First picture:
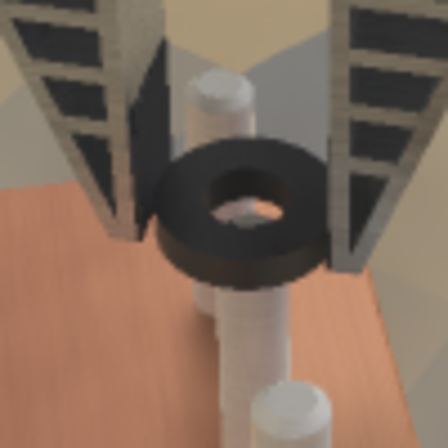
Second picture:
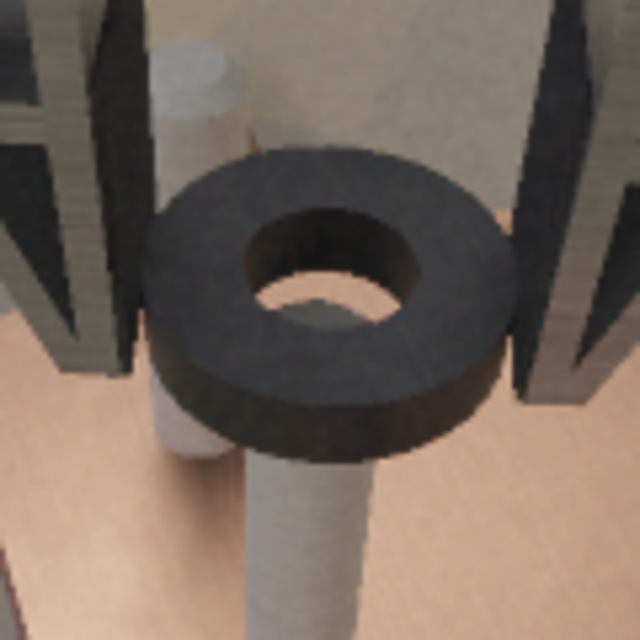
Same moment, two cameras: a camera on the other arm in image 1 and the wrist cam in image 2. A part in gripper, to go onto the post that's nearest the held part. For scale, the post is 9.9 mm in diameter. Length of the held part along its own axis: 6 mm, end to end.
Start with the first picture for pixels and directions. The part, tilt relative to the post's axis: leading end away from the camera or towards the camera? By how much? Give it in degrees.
0°
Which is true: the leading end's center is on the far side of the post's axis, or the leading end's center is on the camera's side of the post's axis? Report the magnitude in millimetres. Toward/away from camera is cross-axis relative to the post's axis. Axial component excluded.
0.0 mm
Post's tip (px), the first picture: (252, 229)
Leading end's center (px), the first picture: (247, 228)
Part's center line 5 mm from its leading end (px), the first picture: (247, 200)
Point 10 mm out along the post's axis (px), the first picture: (251, 172)
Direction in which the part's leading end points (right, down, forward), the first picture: [-0.02, 0.77, 0.64]
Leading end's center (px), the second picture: (326, 329)
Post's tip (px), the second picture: (317, 332)
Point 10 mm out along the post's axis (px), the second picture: (324, 214)
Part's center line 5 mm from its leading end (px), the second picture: (329, 273)
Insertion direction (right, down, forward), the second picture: [-0.03, 0.56, 0.83]
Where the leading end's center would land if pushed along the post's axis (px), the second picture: (326, 331)
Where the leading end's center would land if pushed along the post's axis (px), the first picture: (247, 229)
